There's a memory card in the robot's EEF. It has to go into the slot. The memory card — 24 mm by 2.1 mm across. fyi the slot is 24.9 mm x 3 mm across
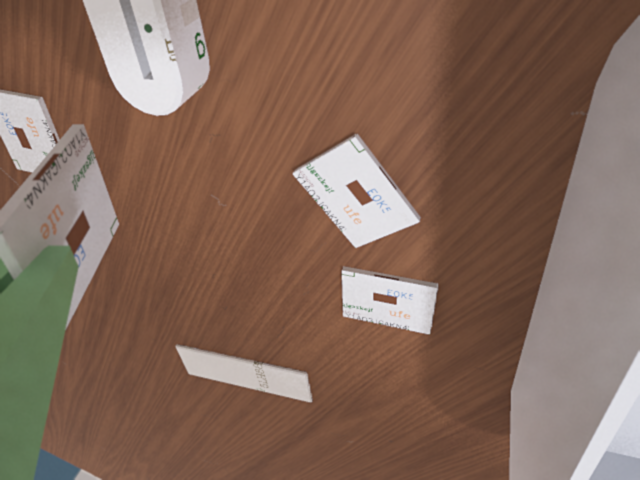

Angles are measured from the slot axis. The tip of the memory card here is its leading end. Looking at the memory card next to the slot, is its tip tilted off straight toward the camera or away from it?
Its tip is tilted off away from the camera.
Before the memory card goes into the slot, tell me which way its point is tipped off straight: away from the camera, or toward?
Away
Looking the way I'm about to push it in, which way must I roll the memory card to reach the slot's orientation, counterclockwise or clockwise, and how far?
Counterclockwise, 3°.
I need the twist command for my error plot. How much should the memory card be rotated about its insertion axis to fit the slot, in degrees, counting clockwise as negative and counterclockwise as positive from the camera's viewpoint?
3°
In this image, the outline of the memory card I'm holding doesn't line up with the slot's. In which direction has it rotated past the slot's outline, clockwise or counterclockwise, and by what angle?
Clockwise, 3°.
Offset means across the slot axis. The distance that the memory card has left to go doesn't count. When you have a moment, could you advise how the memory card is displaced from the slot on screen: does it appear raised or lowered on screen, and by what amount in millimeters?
Lowered, 19.8 mm
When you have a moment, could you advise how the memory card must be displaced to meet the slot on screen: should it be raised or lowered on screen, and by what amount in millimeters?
Raised, 19.8 mm
